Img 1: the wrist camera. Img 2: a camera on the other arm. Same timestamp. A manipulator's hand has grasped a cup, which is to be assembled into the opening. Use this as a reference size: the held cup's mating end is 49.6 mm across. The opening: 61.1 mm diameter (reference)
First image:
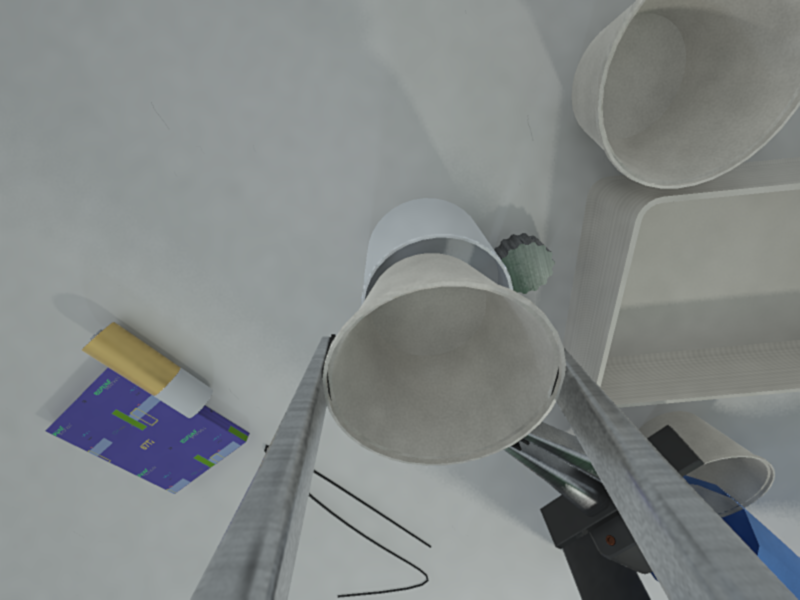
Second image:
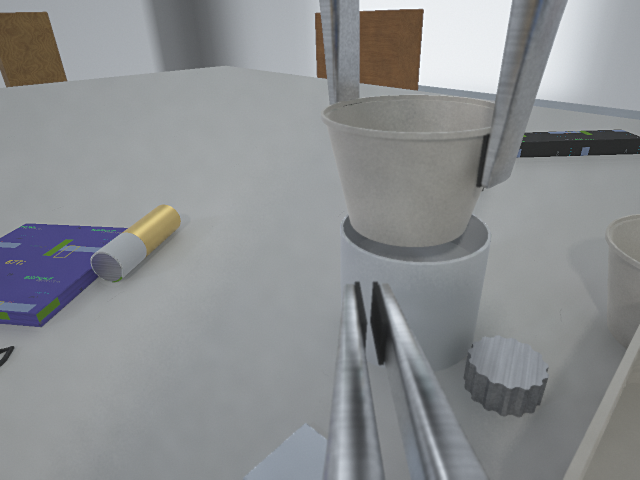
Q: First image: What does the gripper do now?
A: It's lined up and straight, so push it straight in.
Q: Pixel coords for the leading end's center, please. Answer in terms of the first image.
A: [428, 308]
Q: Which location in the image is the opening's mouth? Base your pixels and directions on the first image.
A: [437, 306]
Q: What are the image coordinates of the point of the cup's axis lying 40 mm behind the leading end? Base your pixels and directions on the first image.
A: [441, 373]
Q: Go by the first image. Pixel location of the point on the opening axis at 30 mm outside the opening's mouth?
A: [447, 351]
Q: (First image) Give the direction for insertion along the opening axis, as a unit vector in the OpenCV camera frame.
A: [-0.03, -0.49, 0.87]
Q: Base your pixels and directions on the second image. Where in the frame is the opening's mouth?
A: [413, 226]
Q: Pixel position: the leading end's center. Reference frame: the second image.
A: [406, 220]
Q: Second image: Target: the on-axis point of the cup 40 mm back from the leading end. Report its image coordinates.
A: [413, 127]
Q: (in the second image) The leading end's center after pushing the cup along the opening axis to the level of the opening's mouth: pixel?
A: [406, 223]
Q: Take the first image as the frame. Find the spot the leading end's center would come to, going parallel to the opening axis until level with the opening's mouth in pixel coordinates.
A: [428, 306]
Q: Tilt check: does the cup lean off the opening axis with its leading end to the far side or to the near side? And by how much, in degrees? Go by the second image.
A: 0°
